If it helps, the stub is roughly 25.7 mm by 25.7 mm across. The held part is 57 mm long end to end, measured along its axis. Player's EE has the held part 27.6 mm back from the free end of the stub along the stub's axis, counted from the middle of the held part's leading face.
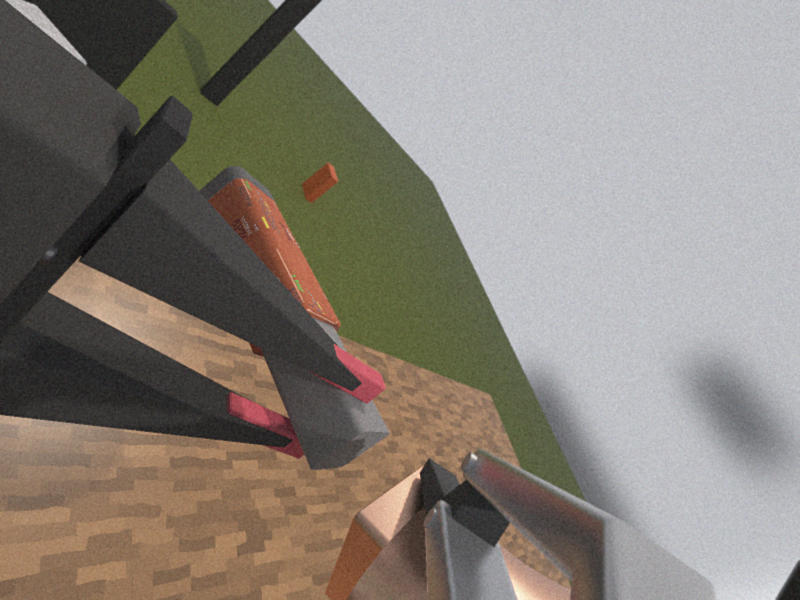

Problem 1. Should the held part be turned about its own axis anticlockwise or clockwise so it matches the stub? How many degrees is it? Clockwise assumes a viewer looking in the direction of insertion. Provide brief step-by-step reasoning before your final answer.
Across its leading end, its midline runs from (337, 557) to (411, 499)
Matched to the stub, that would run from (350, 533) to (399, 519)
So it's rolled about 29° anticlockwise
So: 29° clockwise
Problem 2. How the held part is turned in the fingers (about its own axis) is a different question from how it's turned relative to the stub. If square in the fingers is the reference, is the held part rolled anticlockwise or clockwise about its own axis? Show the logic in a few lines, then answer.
Across its leading end, its midline runs from (337, 557) to (411, 499)
Square in the fingers, that would run from (350, 533) to (399, 519)
So it's rolled about 29° anticlockwise
So: Anticlockwise
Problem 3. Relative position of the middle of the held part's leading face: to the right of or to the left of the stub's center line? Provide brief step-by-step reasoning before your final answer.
Leading end at (378, 525), stub at (352, 450)
Gap along the axis ≈ 27.6 mm
Pushed straight on, it lands at (343, 450)
Its miss has a component of 8.1 px to the left
Scale that way ≈ 2.79 px/mm
Offset = 8.1 / 2.79 = 2.9 mm
So: Left
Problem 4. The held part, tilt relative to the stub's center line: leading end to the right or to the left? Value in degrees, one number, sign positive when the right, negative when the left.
-19
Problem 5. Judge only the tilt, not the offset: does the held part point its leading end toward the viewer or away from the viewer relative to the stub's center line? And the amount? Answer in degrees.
12° away
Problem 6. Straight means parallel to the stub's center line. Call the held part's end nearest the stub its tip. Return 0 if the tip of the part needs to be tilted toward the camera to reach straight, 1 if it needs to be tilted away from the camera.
0
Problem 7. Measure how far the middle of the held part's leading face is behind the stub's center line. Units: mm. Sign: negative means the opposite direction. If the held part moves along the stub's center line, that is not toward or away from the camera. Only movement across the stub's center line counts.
-7.0
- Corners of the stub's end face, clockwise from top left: (307, 470), (363, 430), (392, 432), (342, 467)
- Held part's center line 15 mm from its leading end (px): (411, 560)
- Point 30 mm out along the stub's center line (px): (389, 529)
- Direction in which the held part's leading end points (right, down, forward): [-0.73, -0.46, 0.51]
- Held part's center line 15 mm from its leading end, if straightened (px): (399, 572)
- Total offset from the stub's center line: 7.5 mm
